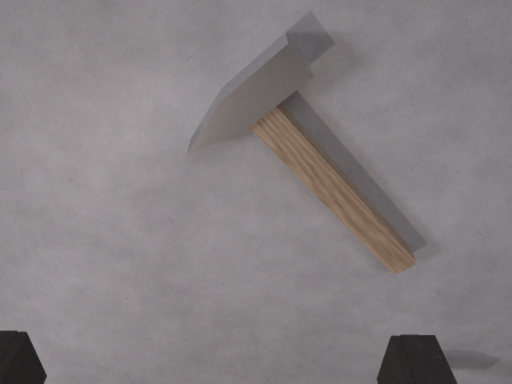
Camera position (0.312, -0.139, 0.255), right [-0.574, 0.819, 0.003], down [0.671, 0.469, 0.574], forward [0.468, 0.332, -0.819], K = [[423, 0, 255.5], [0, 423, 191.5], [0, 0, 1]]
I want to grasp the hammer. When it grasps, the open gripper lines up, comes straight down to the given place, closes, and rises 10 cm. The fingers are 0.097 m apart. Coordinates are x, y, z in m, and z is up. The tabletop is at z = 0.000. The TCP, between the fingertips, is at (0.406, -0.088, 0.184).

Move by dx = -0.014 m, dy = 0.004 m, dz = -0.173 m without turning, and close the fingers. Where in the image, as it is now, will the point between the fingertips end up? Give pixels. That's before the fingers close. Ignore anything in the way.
(252, 91)

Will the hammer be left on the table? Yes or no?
No
